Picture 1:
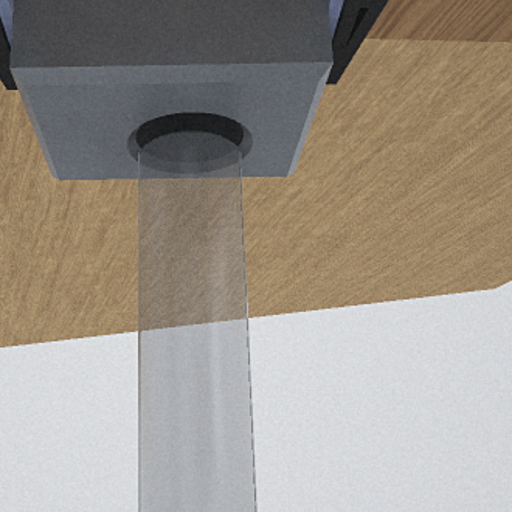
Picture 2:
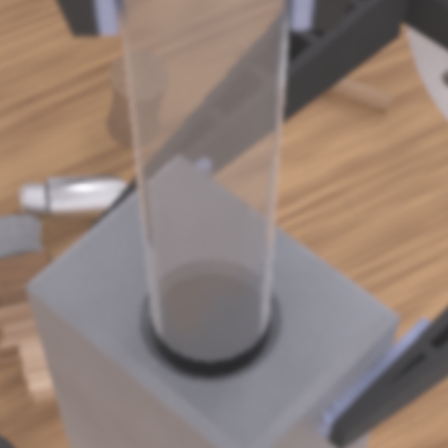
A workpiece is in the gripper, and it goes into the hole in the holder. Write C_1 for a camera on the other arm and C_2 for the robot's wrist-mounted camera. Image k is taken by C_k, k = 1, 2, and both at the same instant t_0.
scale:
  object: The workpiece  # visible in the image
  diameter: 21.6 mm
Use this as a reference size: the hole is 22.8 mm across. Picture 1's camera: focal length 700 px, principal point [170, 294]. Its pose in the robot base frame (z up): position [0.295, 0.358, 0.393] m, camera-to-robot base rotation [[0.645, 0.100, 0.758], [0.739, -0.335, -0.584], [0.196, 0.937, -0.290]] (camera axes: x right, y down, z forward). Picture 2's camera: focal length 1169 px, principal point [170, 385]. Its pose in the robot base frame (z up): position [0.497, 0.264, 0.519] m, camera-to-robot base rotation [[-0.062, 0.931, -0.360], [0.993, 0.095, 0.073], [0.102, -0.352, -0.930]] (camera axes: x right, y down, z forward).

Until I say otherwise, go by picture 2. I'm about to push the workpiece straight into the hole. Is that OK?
Yes. It's lined up and straight, so push it straight in.
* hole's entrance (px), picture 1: [189, 145]
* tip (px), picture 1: [189, 154]
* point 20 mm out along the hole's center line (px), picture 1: [191, 234]
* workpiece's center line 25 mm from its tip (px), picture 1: [191, 267]
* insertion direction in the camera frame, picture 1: [-0.01, -0.96, 0.28]
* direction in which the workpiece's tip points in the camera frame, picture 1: [-0.01, -0.96, 0.28]
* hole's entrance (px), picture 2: [210, 319]
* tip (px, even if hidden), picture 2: [210, 312]
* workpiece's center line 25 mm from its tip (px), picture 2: [208, 234]
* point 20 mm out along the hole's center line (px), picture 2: [209, 259]
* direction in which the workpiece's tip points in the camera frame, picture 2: [0.04, 0.46, 0.89]
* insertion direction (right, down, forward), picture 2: [0.04, 0.46, 0.89]
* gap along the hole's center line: 2.1 mm
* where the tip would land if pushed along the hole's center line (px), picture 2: [210, 317]
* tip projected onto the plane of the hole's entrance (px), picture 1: [189, 145]
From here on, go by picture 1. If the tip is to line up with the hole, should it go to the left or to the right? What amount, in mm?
0.2 mm right
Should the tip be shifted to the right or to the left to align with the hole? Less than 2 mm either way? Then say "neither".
neither
